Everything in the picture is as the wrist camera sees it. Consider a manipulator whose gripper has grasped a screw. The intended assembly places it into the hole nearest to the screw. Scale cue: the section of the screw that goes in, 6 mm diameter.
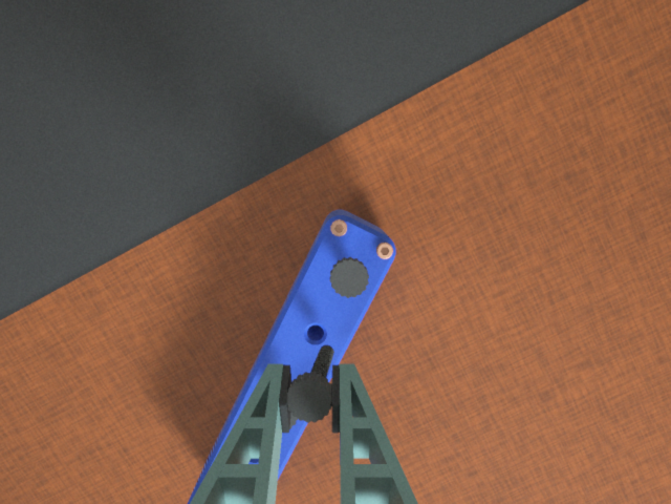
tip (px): (326, 351)
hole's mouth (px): (315, 334)
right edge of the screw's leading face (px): (334, 352)
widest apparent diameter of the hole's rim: 17 px
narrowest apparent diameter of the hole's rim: 16 px
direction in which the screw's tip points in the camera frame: [0.13, -0.16, 0.98]
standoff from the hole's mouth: 7.5 mm
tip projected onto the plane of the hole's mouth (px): (327, 344)
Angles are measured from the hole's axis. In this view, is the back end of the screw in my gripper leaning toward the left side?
Yes
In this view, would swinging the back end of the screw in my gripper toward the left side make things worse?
Yes
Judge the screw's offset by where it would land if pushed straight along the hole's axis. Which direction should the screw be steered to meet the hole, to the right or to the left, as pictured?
It should be steered to the left.
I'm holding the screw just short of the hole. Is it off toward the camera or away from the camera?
It's off away from the camera.
